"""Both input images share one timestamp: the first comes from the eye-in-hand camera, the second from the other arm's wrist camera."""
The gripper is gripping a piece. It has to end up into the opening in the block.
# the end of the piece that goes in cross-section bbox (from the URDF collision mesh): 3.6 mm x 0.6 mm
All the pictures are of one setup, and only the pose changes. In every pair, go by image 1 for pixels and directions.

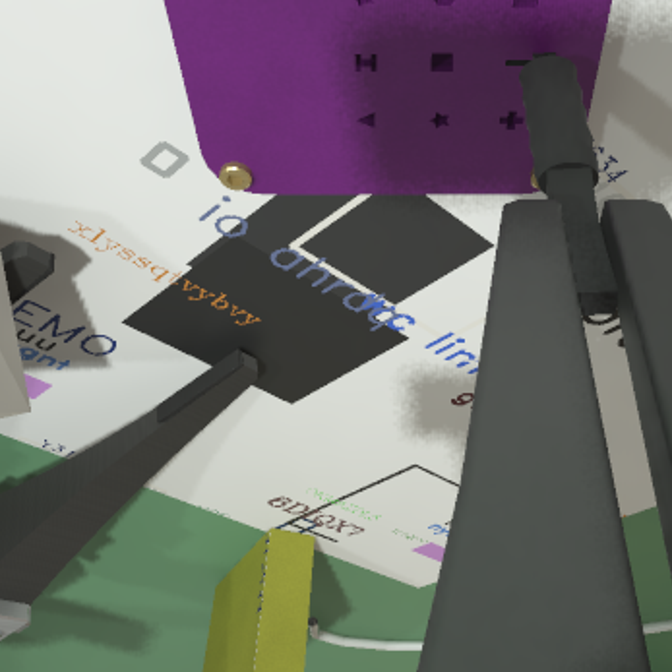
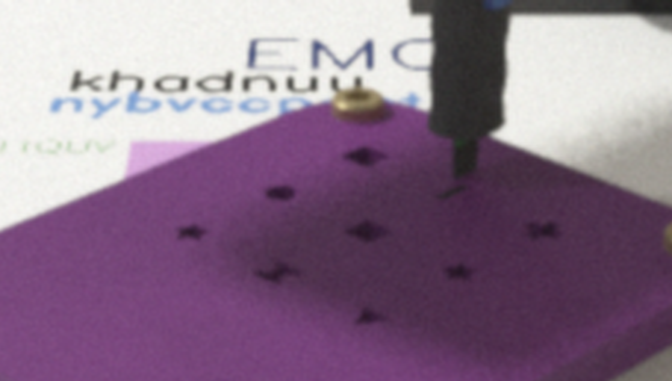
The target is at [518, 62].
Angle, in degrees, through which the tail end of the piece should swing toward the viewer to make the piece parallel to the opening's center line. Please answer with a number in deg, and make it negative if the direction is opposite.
0

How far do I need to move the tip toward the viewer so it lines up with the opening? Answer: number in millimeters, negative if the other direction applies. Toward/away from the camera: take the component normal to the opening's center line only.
-0.8

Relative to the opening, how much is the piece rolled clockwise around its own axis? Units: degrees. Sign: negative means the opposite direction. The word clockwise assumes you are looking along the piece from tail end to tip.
-4

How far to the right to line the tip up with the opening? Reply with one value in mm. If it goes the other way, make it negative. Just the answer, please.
-4.1

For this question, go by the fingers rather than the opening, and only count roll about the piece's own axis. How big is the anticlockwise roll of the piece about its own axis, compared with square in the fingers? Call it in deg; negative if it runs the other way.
4
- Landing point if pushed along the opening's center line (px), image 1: [543, 53]

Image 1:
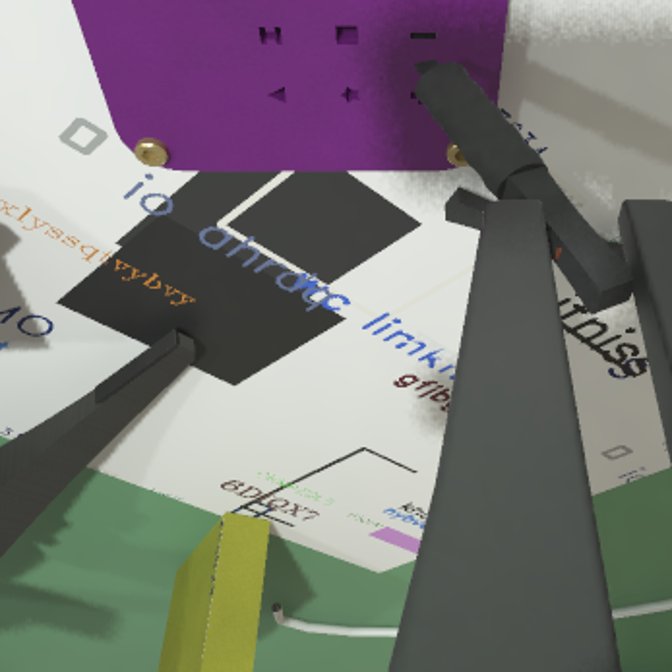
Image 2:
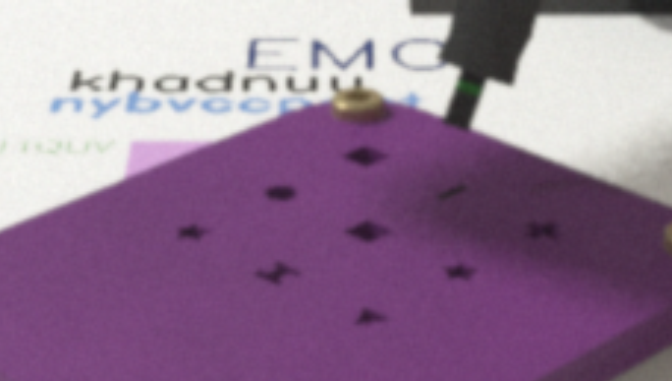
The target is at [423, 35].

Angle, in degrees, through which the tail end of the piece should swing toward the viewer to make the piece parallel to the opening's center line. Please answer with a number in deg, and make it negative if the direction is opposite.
3

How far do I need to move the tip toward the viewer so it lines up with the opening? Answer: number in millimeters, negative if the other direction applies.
0.1

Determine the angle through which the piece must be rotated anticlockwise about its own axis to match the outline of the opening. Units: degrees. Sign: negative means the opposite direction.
7

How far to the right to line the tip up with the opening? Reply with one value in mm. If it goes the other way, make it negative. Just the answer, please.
0.0

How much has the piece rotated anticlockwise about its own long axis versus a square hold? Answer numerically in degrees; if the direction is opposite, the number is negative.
-7
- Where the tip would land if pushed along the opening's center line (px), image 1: [423, 36]

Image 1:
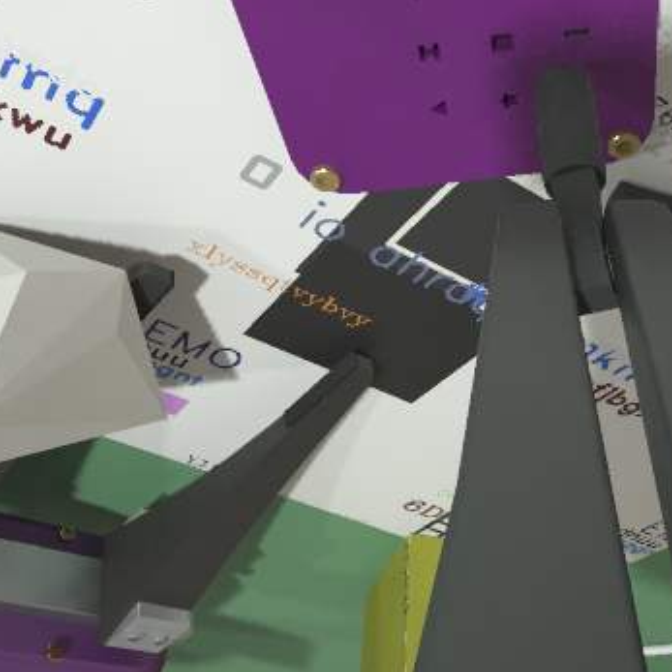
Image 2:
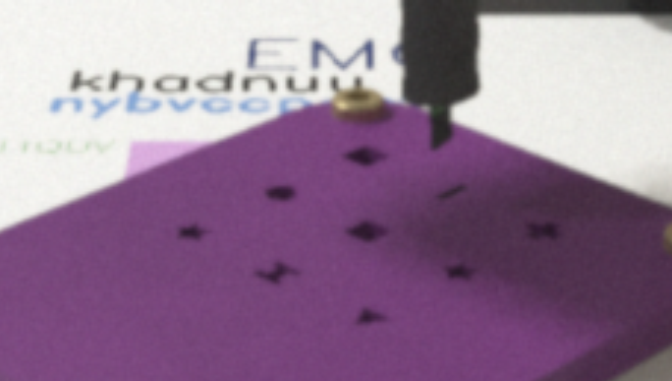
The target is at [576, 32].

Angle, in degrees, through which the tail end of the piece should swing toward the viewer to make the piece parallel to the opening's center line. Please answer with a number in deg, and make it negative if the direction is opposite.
-2

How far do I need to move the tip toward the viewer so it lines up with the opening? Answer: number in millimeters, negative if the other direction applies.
1.1

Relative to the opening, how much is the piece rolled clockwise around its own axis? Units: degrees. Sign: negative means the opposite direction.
-13

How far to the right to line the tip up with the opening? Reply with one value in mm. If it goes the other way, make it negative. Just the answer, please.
3.6

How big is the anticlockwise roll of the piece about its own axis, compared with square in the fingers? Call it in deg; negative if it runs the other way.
23
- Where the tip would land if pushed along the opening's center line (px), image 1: [555, 43]

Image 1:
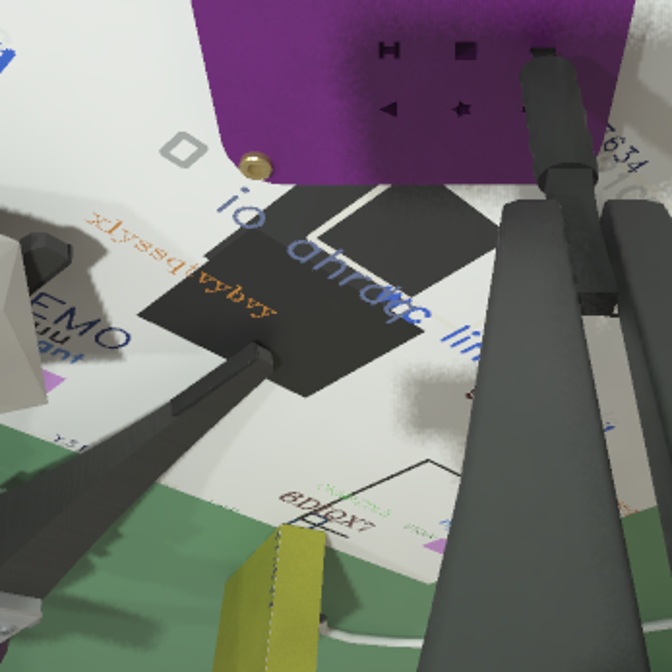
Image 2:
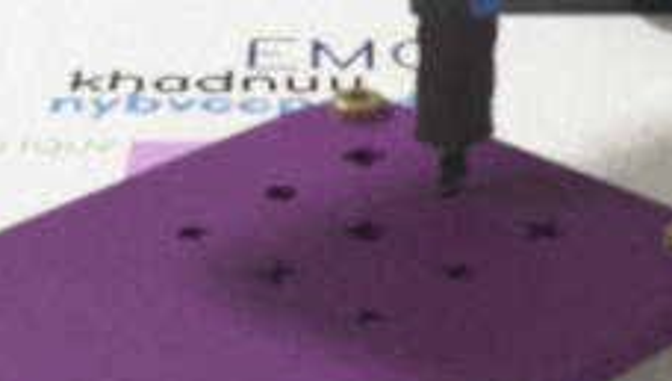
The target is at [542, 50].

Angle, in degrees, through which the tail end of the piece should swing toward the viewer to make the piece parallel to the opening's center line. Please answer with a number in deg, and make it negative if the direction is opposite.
0

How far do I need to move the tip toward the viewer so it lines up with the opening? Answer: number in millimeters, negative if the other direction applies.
0.0

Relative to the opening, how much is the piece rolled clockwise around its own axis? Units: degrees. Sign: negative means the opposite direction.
0

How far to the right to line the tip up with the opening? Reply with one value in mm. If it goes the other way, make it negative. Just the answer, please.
0.0

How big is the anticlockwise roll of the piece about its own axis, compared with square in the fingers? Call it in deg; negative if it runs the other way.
0
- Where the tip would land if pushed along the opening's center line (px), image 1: [542, 50]

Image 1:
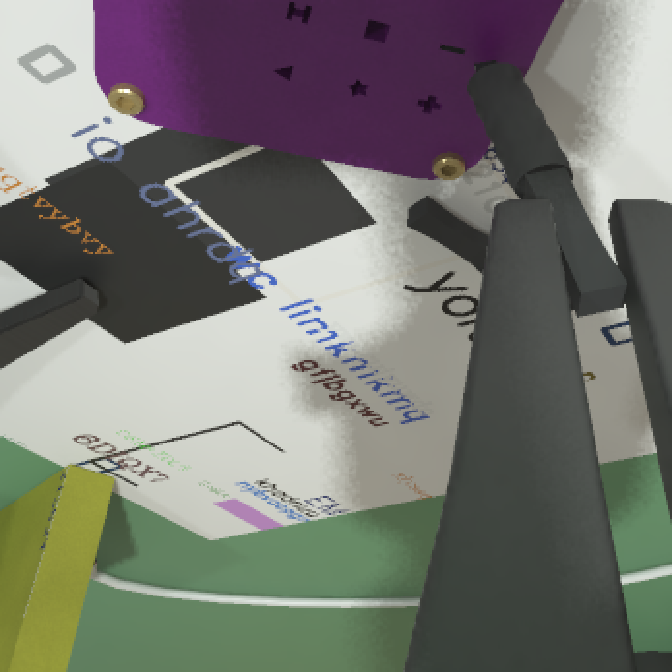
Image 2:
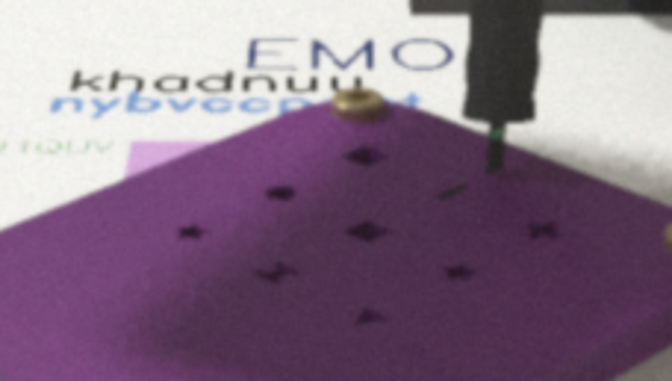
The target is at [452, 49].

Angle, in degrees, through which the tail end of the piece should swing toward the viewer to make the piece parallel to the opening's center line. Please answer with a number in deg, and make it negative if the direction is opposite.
-3

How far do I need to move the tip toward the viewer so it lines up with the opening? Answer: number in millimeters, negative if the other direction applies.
2.7

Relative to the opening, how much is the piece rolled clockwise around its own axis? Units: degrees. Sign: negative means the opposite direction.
-19

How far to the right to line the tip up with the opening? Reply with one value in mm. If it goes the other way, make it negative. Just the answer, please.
-4.9

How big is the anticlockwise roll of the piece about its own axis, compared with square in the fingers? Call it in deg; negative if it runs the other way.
3
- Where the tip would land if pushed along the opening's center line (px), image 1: [484, 60]

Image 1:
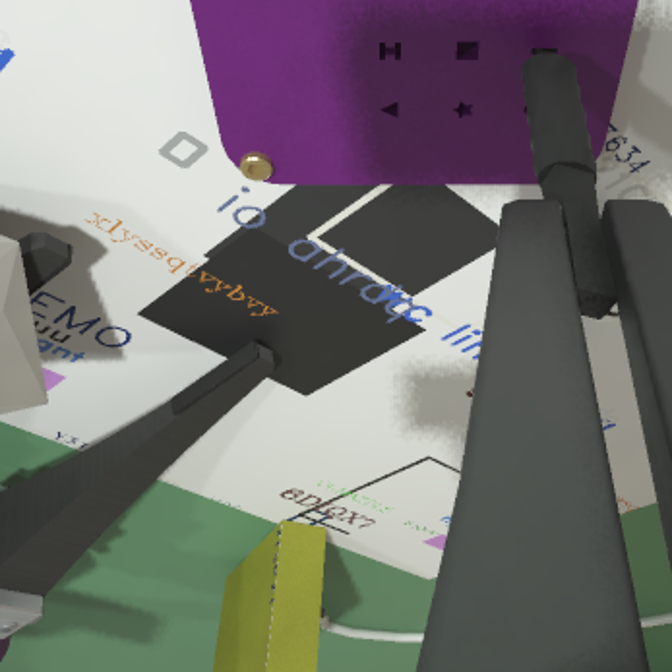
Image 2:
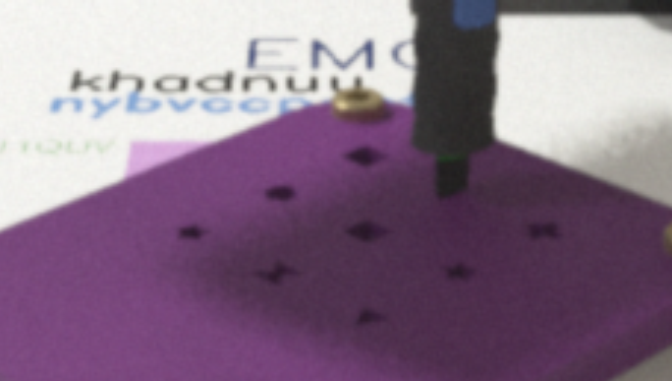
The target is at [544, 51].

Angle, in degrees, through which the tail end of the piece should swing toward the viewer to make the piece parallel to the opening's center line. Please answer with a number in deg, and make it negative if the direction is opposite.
0

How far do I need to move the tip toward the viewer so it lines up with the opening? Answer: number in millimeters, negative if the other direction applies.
0.0

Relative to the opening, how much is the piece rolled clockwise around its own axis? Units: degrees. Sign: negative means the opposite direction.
20

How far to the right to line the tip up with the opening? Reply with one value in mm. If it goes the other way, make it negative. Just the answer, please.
0.0

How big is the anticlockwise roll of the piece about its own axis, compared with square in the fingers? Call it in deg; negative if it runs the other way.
-20
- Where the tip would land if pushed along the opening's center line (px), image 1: [544, 51]
